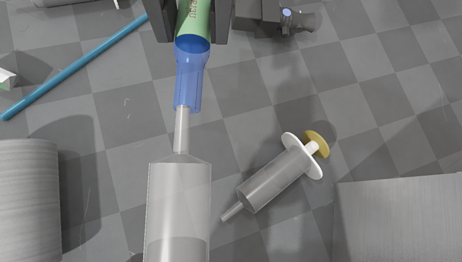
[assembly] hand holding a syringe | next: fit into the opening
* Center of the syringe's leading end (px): (183, 106)
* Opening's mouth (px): (186, 110)
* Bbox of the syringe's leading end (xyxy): [176, 104, 189, 108]
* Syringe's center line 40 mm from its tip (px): (178, 228)
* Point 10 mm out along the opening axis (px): (184, 134)
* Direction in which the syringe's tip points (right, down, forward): [0.01, -0.99, 0.15]
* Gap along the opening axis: 0.26 cm
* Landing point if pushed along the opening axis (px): (184, 99)

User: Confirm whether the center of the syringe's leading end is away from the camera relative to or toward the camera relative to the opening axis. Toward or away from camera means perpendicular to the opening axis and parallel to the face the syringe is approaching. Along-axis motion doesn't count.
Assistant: Toward
